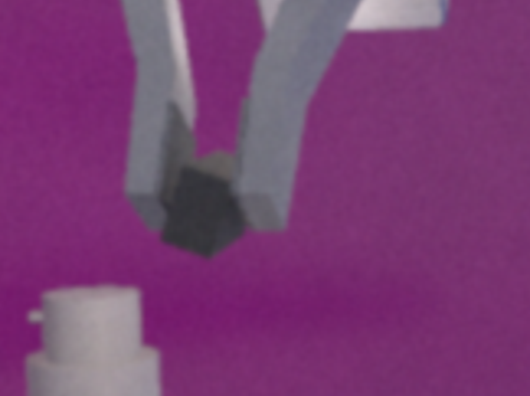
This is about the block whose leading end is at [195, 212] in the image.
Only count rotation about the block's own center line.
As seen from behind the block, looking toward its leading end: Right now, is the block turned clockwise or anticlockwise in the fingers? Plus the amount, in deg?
20° anticlockwise
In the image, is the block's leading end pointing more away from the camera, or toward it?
Toward
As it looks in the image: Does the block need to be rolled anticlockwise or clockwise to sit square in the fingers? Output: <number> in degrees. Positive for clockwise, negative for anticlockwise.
-20
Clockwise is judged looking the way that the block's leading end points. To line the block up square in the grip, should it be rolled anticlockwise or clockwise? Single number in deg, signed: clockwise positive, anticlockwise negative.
20
